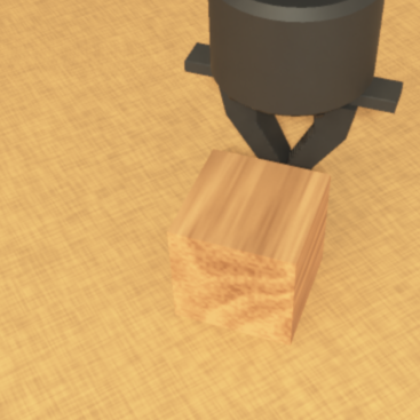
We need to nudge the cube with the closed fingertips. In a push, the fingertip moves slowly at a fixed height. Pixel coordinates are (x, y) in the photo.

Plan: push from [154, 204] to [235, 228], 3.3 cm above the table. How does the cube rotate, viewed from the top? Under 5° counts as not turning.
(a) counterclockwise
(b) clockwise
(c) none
c
